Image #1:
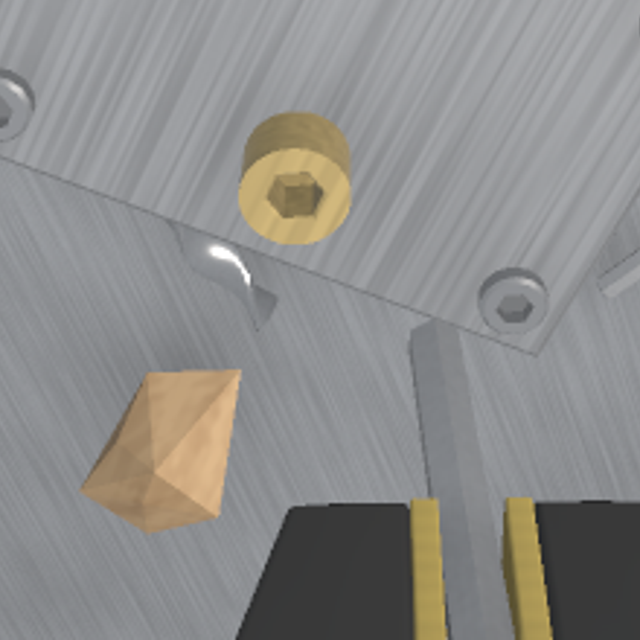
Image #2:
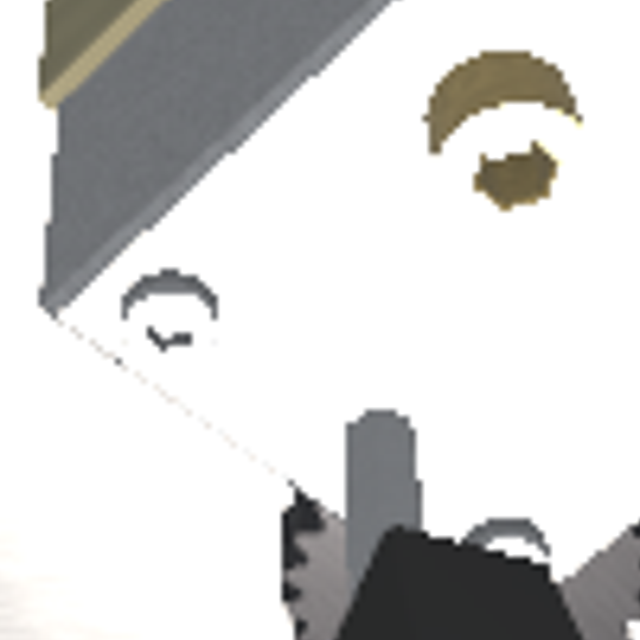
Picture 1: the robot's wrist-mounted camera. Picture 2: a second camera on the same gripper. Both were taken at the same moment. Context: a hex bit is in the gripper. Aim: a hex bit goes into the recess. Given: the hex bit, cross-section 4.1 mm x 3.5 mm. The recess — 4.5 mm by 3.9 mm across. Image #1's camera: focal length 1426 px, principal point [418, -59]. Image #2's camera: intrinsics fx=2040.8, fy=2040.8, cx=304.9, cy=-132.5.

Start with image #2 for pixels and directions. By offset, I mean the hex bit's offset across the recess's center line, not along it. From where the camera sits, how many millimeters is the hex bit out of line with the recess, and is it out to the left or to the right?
9.6 mm, to the left
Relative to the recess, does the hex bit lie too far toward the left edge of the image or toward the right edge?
It lies too far toward the left edge.
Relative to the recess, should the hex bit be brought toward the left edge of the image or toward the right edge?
It should be brought toward the right edge.
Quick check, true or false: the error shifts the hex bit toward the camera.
False
